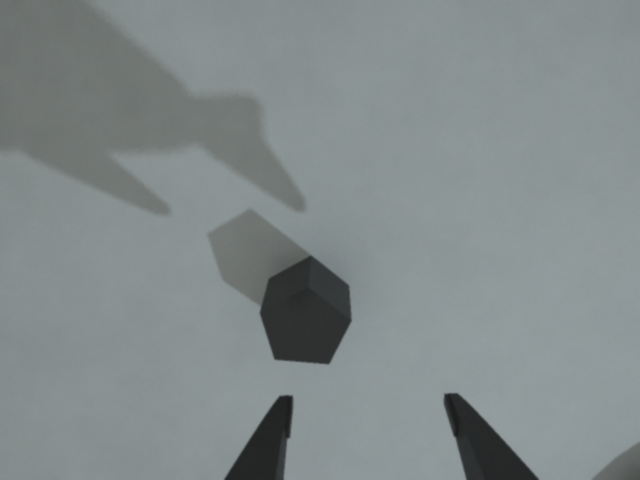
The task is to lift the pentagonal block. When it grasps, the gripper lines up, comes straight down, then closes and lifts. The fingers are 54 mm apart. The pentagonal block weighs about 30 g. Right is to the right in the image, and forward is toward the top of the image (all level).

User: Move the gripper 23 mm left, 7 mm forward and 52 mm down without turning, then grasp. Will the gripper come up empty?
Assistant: No
